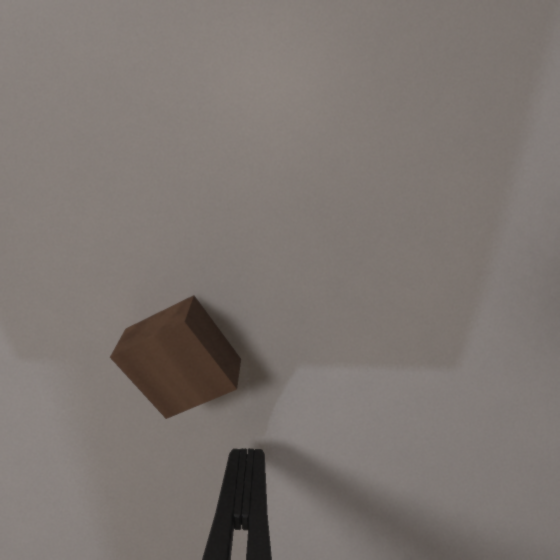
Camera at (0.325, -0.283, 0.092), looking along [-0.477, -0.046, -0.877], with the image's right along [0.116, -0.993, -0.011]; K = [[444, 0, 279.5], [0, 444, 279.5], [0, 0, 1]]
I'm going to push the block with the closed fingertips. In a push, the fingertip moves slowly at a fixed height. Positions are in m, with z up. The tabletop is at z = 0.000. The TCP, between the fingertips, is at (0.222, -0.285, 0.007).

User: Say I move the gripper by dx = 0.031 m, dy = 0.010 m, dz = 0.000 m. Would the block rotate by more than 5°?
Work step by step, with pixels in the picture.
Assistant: The push goes from (247, 454) to (218, 364).
In the picture, it goes mostly up.
The center of mass is at (179, 358).
The push's line passes right of the center of mass.
Pushing up, right of the center of mass, turns it counterclockwise.
Answer: Yes.
